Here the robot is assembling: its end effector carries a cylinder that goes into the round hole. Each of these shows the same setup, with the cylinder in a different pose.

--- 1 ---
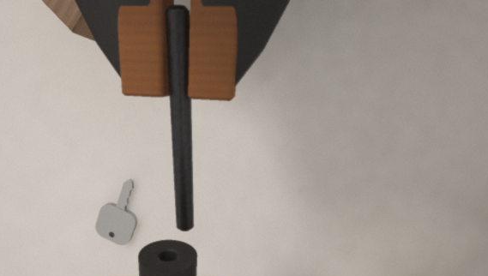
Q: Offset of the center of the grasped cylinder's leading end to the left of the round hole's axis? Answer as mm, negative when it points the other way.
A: -4

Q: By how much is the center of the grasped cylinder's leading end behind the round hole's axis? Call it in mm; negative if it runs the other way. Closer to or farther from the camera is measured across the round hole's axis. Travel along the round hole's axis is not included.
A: -1

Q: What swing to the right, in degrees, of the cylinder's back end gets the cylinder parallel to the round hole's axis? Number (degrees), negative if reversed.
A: 3.0

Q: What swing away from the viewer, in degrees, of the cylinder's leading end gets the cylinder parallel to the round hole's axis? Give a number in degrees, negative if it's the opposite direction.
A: -2.4
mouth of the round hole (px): [168, 254]
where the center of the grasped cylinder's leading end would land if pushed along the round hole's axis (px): [184, 256]

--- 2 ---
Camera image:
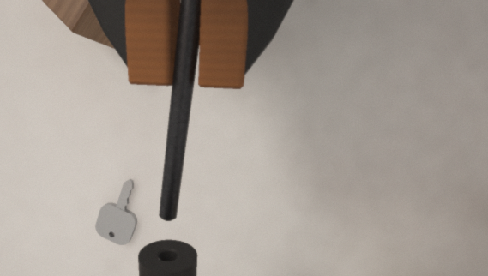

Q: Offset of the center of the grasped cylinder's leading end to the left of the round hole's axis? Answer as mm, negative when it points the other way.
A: 0

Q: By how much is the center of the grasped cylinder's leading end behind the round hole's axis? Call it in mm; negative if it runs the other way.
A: 0

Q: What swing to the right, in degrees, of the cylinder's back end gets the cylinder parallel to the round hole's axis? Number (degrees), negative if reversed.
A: -6.1

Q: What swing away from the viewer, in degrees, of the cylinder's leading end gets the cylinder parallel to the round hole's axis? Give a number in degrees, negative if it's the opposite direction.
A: -1.9
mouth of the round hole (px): [168, 254]
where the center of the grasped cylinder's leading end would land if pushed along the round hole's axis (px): [167, 254]
